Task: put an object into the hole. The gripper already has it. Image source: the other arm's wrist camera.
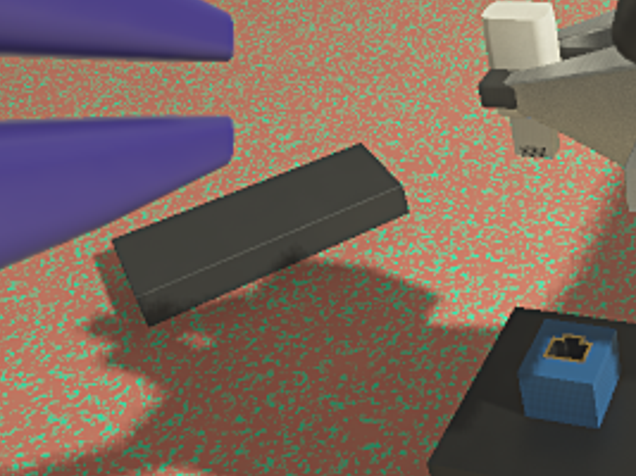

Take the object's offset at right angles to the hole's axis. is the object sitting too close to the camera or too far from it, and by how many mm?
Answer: too far from the camera, 3.5 mm
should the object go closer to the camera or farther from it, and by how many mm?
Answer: closer to the camera, 3.5 mm
